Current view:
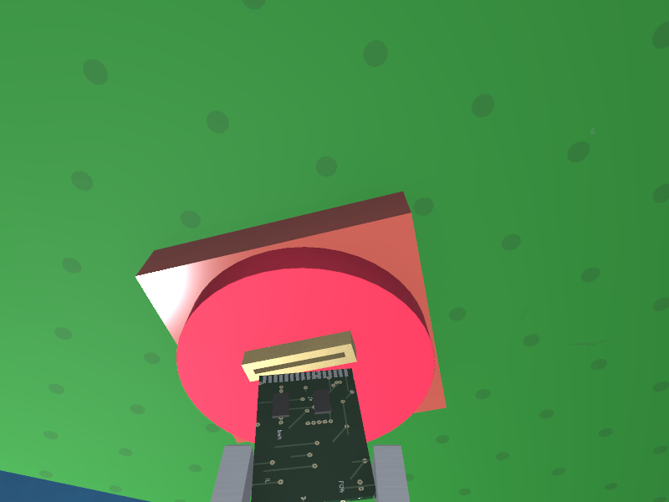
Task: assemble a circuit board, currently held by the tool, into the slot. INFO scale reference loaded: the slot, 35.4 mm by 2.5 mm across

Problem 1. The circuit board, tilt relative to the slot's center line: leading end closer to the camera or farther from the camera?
Farther
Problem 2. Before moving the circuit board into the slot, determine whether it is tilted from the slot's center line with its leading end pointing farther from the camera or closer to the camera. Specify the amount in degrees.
Farther, 2.1°
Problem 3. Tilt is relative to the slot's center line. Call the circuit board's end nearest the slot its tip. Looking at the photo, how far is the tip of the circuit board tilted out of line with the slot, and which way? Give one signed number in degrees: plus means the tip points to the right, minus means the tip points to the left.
-5.8°
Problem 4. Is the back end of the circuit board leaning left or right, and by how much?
Right, 5.8°
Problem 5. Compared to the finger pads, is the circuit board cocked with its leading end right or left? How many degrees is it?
Left, 6.2°
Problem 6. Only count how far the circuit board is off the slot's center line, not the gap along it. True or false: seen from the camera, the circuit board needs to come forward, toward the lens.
True
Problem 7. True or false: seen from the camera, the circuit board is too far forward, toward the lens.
False
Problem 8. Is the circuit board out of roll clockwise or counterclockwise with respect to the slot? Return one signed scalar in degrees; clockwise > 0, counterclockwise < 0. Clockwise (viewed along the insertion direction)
14.5
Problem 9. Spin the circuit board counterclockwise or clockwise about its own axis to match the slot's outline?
Counterclockwise
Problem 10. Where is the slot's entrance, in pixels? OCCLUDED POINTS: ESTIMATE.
(298, 363)
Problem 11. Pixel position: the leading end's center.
(306, 373)
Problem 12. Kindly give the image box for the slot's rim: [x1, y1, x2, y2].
[253, 352, 345, 374]
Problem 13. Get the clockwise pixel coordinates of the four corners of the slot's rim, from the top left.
(253, 369), (344, 352), (345, 356), (255, 374)
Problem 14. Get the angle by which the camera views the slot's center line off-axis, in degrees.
46.3°
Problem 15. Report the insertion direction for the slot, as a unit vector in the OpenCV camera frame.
[-0.01, -0.51, 0.86]
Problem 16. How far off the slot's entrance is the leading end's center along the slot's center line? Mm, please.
2 mm
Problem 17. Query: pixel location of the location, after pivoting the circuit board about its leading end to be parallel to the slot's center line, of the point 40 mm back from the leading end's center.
(298, 478)
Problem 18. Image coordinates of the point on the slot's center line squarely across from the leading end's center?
(298, 367)
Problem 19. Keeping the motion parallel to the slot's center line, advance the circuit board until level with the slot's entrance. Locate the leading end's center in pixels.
(306, 369)
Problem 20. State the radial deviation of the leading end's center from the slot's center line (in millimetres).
4 mm
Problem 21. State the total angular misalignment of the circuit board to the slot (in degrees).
6.1°
